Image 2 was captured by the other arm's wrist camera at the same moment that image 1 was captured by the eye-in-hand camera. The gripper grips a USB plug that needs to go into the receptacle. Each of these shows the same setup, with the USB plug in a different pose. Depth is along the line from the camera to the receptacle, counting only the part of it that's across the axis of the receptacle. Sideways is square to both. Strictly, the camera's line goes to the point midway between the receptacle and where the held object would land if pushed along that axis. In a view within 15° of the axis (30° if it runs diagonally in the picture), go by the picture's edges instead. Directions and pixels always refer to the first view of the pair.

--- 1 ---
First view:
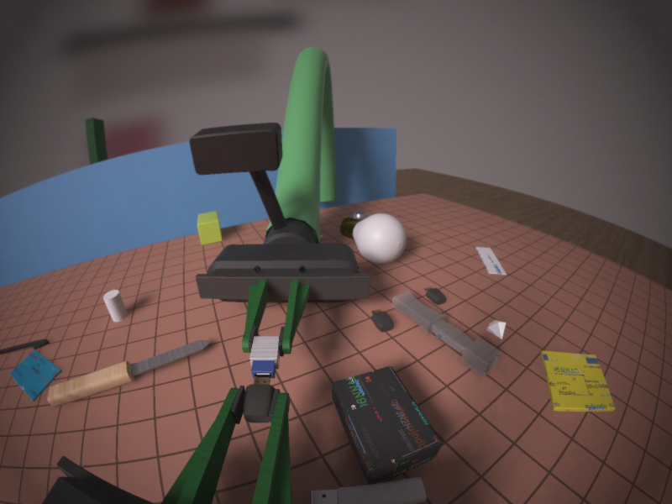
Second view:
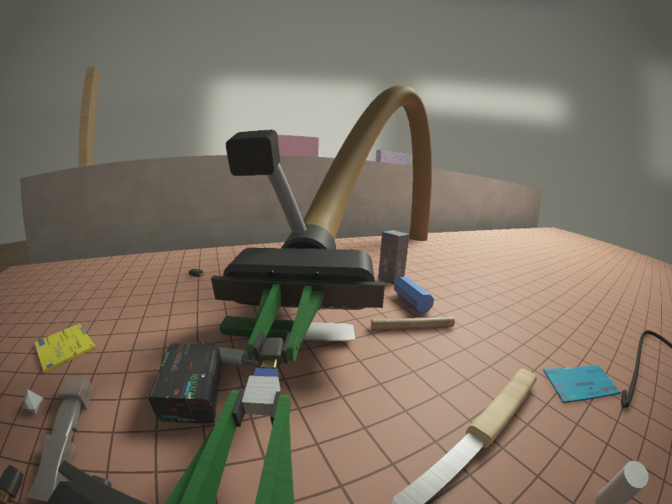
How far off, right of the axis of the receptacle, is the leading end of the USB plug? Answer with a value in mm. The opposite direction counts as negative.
0

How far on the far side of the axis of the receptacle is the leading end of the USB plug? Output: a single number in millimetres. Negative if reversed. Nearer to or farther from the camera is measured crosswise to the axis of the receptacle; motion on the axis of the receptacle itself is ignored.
0

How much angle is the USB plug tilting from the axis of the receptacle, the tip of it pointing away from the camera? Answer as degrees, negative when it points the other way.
0
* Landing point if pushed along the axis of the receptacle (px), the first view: [262, 375]

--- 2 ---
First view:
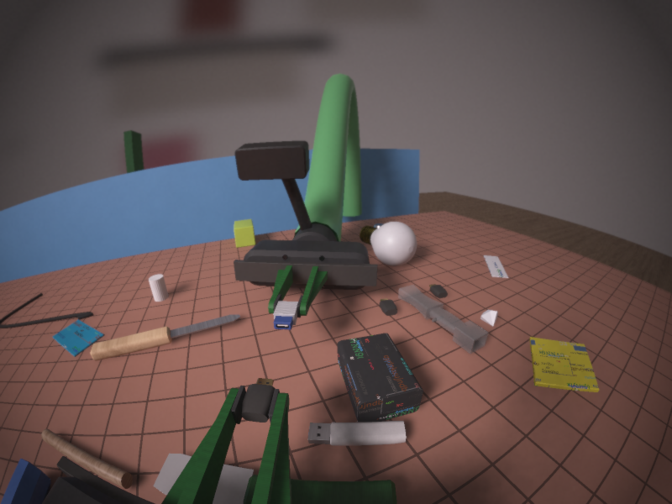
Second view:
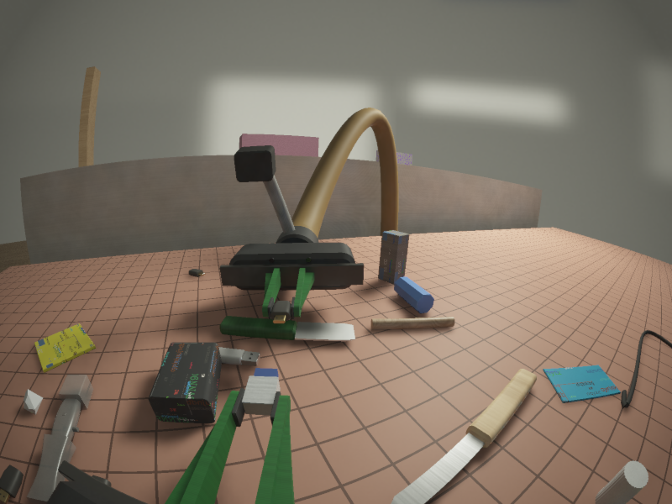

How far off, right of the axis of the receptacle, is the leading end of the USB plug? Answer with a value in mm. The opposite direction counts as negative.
0

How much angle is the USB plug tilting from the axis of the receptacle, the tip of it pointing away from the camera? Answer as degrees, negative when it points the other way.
0
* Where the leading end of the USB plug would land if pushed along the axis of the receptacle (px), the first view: [282, 326]

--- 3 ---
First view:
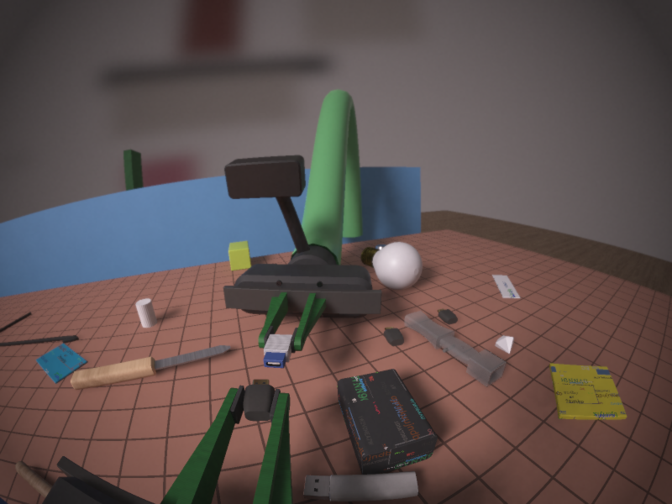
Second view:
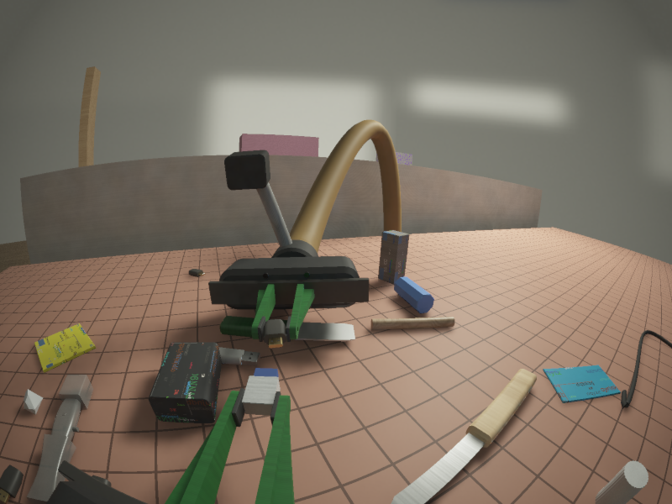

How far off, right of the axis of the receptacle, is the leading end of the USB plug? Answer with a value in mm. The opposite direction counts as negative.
-3

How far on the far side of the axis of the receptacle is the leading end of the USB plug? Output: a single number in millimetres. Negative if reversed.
-2
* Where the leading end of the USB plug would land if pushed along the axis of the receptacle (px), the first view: [268, 359]

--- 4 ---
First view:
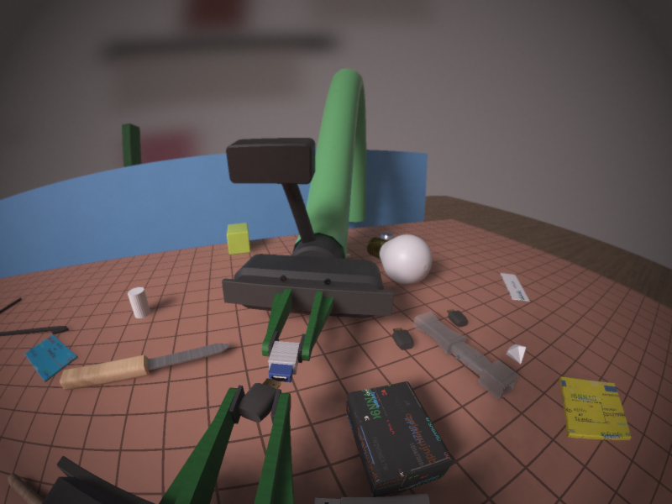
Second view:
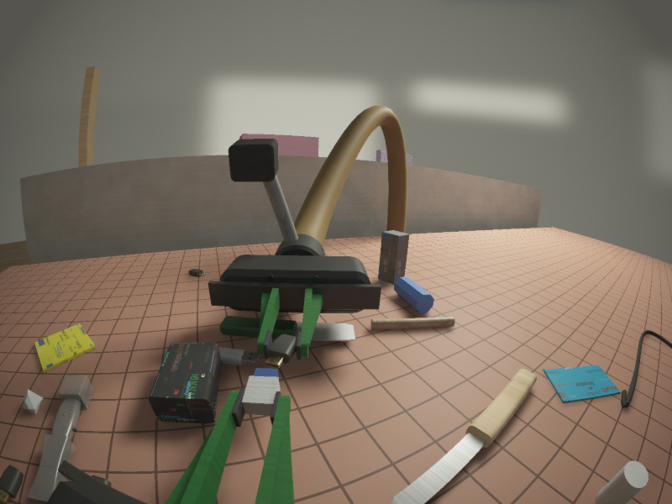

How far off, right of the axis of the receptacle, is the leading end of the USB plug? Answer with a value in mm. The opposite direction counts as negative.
-2

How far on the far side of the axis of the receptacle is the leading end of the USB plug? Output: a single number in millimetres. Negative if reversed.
-1
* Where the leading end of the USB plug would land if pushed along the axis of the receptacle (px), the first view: [275, 376]

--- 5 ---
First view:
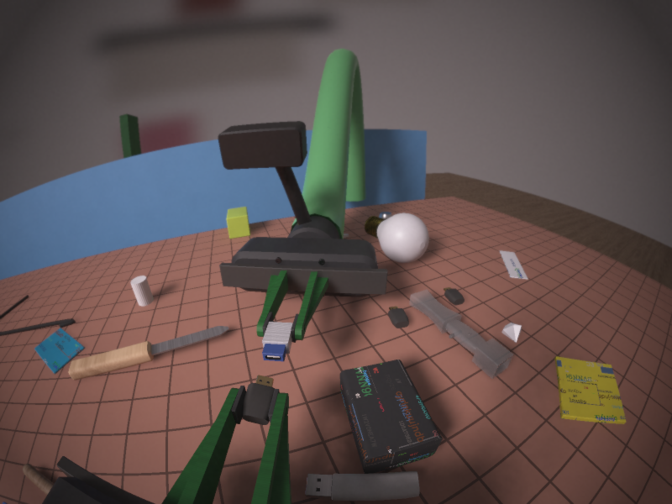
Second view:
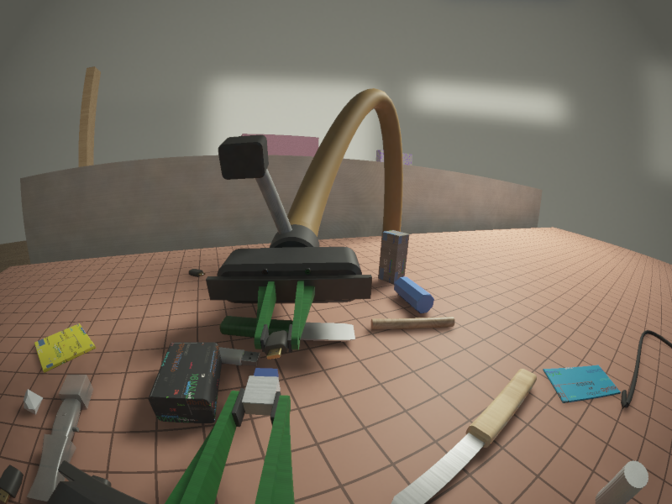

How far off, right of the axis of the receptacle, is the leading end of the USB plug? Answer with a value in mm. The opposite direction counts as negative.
-1

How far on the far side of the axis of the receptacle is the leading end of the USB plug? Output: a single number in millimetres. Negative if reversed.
1

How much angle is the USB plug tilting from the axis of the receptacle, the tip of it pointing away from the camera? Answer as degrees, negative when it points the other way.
-5
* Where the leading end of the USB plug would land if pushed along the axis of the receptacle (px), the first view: [270, 358]
